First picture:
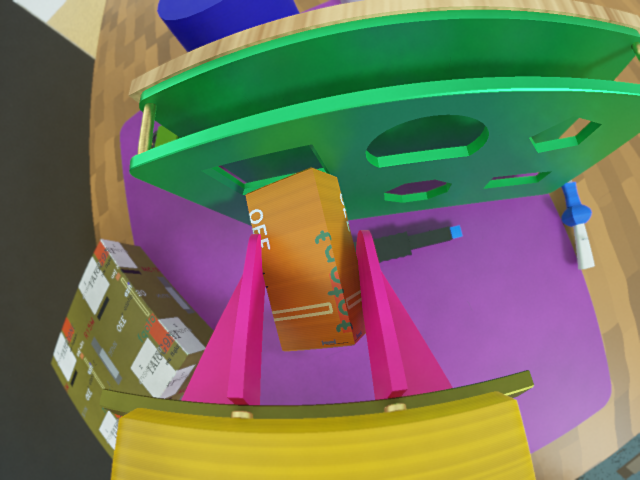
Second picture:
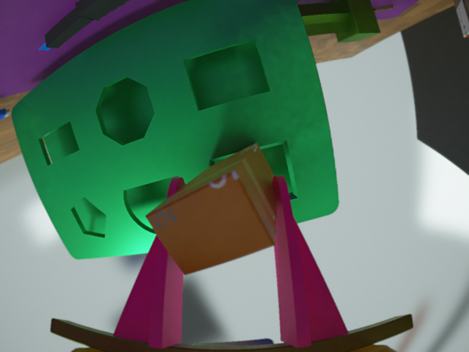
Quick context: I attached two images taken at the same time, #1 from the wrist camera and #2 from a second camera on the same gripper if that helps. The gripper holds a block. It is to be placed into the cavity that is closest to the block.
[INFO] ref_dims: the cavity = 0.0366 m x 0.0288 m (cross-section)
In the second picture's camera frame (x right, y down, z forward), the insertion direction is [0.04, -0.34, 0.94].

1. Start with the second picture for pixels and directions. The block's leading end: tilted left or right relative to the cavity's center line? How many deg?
Right, 8°

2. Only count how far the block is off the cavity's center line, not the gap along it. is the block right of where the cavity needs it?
no

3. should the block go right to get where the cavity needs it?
yes

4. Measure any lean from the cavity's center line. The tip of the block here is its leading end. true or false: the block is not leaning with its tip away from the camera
false

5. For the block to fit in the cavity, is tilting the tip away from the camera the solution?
No

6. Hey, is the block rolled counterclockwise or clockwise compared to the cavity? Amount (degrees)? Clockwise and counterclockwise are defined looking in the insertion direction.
Counterclockwise, 14°

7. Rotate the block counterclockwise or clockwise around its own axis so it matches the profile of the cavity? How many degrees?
Clockwise, 14°

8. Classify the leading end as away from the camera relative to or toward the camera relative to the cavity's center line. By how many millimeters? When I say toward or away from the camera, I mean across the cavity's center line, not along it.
Toward, 4.6 mm

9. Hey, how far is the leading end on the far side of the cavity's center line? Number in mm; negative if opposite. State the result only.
-4.6

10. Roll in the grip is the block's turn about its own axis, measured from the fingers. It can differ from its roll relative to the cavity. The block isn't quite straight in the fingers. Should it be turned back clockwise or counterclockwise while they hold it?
It should be turned back clockwise, 28 degrees.

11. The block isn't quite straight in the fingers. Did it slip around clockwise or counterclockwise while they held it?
It slipped around counterclockwise, 28 degrees.
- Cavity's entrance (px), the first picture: (270, 173)
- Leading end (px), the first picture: (291, 184)
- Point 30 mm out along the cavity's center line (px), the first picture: (276, 253)
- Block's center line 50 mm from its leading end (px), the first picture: (322, 313)
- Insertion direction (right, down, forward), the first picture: [-0.10, -0.98, 0.16]
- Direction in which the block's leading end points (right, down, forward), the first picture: [-0.23, -0.97, 0.07]
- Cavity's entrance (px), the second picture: (255, 179)
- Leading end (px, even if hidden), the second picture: (241, 174)
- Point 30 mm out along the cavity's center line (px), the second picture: (258, 205)
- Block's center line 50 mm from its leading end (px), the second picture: (215, 215)
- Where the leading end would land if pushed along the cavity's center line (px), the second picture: (241, 172)
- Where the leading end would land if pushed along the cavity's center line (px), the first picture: (291, 175)

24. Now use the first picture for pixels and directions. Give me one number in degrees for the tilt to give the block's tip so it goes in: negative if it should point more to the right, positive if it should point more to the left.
-8°
